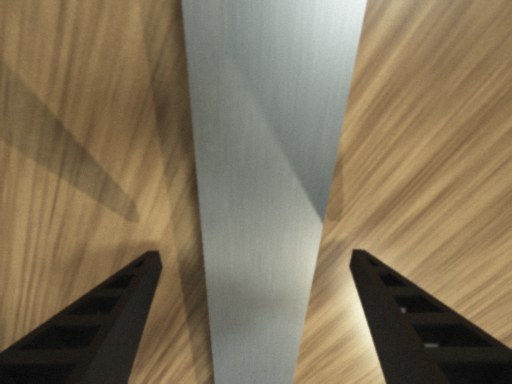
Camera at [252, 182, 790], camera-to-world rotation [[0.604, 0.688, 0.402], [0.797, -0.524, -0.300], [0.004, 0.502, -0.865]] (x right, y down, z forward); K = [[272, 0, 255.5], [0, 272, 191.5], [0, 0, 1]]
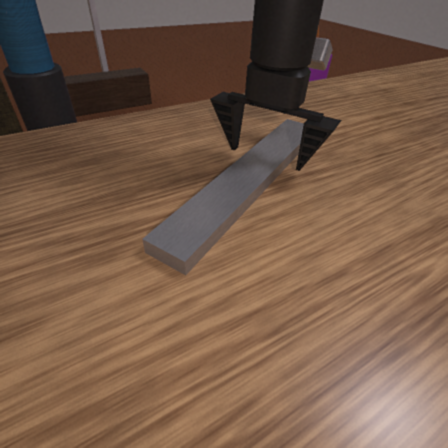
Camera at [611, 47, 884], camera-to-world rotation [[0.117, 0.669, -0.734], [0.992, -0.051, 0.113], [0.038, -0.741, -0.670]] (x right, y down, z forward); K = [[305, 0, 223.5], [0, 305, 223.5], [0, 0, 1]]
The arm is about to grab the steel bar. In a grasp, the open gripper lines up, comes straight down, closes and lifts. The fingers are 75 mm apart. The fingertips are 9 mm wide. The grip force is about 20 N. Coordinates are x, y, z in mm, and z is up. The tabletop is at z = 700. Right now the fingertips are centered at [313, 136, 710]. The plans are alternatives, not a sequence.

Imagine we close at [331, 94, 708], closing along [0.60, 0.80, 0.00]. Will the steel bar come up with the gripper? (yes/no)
no

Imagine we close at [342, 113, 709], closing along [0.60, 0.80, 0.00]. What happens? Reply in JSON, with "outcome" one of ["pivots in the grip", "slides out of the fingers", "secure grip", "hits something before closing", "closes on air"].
{"outcome": "secure grip"}

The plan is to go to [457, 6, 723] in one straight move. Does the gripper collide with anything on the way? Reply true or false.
false
